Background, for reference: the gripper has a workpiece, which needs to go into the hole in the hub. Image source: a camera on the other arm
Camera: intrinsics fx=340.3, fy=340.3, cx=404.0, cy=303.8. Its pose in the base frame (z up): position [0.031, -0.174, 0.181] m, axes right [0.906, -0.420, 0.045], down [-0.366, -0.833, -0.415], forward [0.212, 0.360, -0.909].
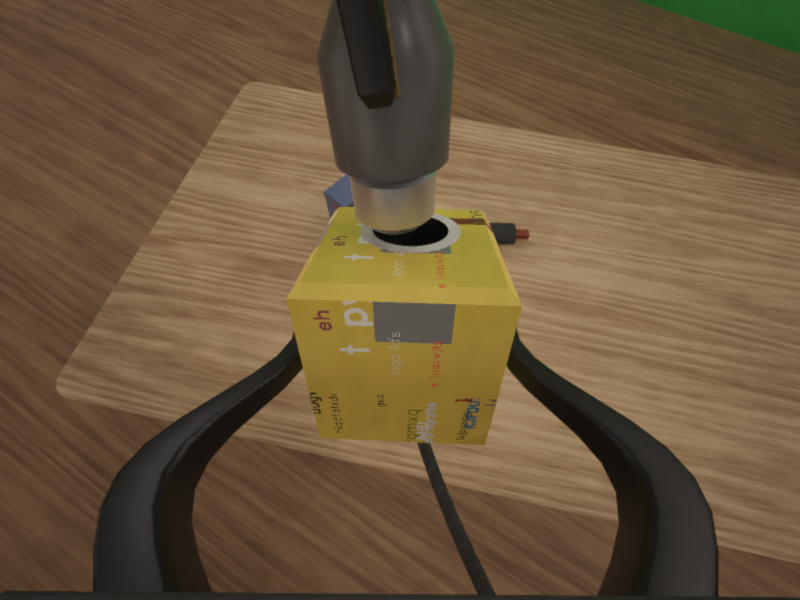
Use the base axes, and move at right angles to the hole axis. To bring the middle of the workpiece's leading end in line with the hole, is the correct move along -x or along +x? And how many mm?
4.3 mm +x
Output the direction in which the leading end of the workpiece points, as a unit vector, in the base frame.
[-0.08, -0.35, -0.93]
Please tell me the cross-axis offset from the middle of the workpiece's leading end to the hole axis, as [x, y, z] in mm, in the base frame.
[4.3, 0.7, -1.2]
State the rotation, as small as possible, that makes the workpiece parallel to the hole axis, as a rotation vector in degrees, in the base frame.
[-7, 5, -1]
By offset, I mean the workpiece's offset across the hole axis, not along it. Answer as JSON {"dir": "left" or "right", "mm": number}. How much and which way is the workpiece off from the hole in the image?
{"dir": "left", "mm": 3.5}
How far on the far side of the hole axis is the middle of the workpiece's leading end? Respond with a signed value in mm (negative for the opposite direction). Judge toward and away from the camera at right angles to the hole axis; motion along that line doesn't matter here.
-2.8
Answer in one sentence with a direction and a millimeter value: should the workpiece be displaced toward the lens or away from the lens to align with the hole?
It should be displaced 2.8 mm away from the lens.
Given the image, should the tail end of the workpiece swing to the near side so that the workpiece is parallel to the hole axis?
no
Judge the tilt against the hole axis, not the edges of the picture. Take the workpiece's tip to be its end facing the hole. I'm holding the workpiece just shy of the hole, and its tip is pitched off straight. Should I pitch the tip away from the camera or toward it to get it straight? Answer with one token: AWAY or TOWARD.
TOWARD
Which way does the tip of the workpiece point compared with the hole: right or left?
Right
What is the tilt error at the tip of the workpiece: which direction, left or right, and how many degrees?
Right, 2°
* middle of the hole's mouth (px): (410,229)
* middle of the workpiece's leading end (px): (395,219)
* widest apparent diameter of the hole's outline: 76 px
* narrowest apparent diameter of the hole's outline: 32 px
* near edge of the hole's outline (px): (411,246)
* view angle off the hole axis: 66°
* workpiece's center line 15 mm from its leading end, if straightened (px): (395,147)
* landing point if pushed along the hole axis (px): (395,234)
